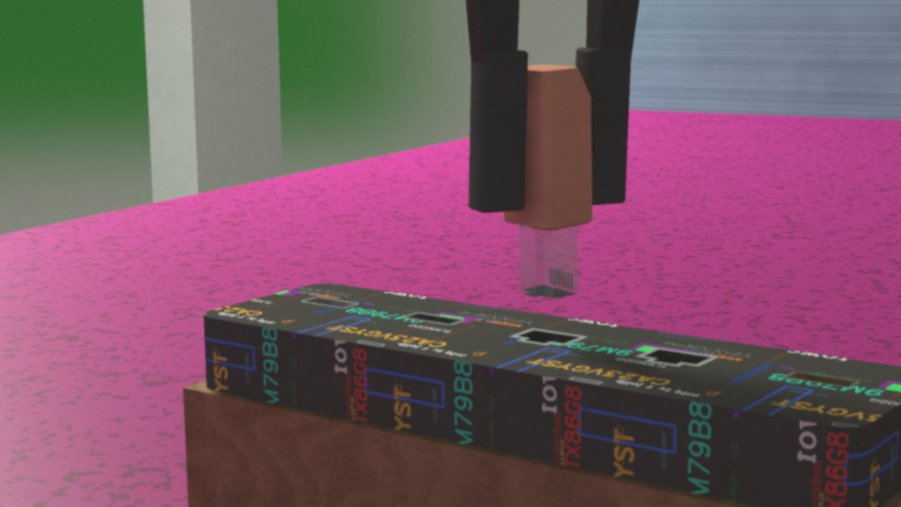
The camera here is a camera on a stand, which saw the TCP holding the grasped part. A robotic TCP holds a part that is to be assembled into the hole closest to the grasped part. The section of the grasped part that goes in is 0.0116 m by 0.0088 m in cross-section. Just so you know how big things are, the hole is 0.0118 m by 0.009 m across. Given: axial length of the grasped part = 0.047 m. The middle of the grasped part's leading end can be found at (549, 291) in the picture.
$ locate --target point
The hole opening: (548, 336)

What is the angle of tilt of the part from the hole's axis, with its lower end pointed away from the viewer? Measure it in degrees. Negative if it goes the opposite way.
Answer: +2
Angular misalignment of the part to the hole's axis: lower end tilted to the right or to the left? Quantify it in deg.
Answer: Right, 1°
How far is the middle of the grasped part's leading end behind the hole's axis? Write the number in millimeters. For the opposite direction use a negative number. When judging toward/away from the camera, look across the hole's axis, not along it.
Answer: 0.0
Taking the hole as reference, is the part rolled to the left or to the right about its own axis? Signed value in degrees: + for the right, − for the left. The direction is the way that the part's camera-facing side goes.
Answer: -18
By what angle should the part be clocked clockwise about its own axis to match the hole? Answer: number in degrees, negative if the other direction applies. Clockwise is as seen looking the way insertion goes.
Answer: -18
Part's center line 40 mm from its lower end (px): (545, 103)
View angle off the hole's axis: 76°
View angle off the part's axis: 76°
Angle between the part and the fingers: 3°
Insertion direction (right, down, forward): [0.01, 0.98, 0.18]
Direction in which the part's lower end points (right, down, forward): [0.04, 0.98, 0.22]
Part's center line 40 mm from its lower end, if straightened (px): (549, 102)
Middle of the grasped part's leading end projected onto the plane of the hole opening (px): (549, 336)
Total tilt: 2°
